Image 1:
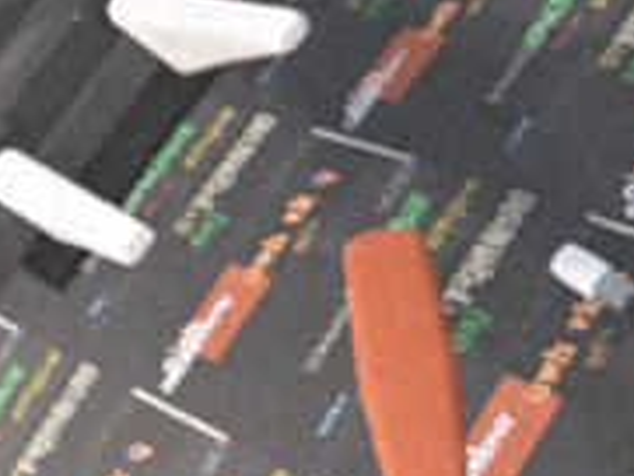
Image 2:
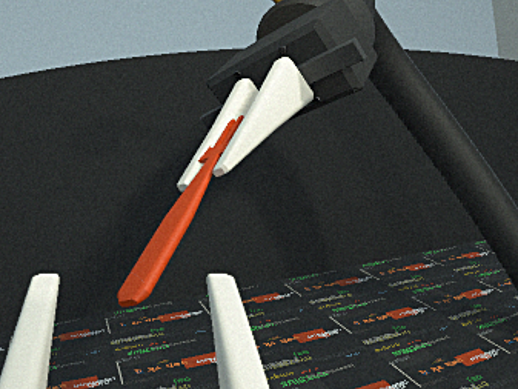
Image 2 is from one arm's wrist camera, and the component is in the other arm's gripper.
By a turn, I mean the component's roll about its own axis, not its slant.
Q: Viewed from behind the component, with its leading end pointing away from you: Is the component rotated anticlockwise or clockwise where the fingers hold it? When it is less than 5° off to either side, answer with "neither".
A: Anticlockwise
